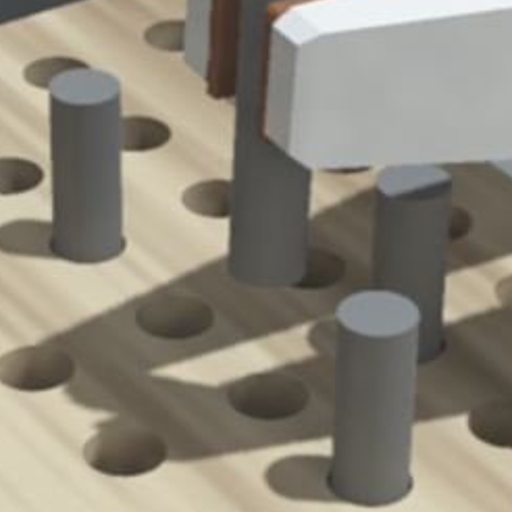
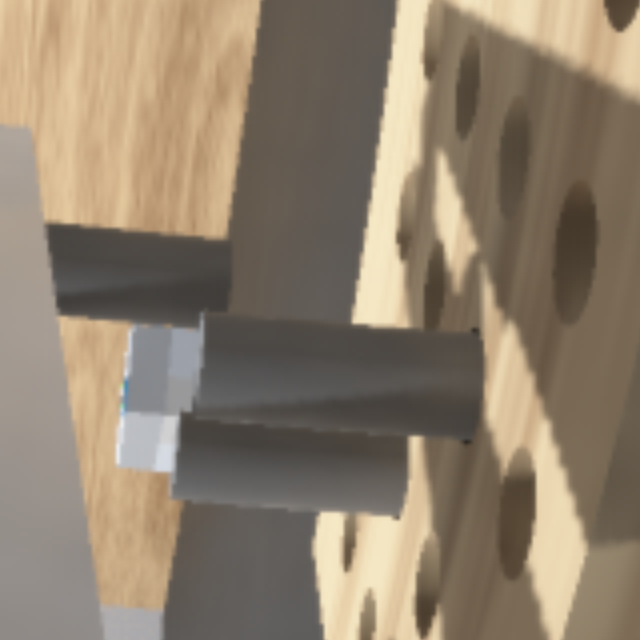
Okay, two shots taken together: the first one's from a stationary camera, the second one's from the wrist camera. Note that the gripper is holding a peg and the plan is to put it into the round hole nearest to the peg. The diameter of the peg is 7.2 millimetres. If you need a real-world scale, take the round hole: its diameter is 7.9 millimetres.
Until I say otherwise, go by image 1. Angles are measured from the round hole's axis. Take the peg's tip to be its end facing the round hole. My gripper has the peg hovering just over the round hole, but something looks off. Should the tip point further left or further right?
Further right.

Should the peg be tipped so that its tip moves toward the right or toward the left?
Its tip should move toward the right.

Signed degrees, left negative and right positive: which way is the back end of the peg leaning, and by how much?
+2°

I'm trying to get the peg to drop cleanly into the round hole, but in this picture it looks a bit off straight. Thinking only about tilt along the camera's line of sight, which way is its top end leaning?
Away from the camera

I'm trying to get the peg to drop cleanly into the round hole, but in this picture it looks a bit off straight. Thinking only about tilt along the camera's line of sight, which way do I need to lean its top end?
Toward the camera

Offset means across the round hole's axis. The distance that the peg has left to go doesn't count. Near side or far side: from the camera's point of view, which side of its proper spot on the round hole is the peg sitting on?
Near side
